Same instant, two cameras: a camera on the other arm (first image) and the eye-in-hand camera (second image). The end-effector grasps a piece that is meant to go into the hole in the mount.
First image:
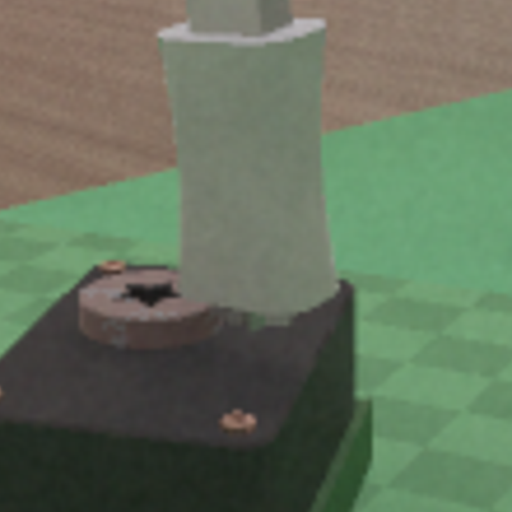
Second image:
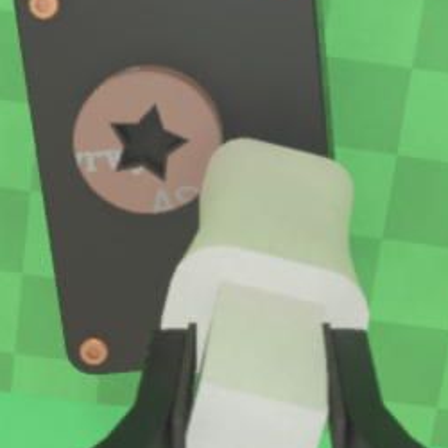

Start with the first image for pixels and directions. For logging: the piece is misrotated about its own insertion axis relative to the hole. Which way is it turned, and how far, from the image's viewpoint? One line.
clockwise 19.6 degrees

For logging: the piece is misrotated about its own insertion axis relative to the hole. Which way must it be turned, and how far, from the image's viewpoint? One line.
counterclockwise 19.6 degrees

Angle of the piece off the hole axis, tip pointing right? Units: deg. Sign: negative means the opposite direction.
+2.6

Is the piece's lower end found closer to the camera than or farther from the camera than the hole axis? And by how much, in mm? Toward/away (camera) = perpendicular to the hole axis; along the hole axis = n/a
14.7 mm closer

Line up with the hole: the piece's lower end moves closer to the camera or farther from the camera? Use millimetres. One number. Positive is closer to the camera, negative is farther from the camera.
-14.7
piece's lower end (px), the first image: [259, 319]
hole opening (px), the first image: [149, 293]
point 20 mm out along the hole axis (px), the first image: [145, 182]
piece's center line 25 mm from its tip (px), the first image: [249, 172]
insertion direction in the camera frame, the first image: [0.08, 0.95, 0.29]
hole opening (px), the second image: [146, 144]
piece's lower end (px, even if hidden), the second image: [277, 187]
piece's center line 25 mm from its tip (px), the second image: [271, 247]
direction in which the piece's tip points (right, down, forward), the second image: [0.03, -0.24, 0.97]
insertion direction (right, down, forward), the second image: [-0.01, -0.21, 0.98]
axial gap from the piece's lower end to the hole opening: 0.4 mm
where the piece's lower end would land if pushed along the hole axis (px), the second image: [277, 186]
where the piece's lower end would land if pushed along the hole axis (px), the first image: [259, 322]
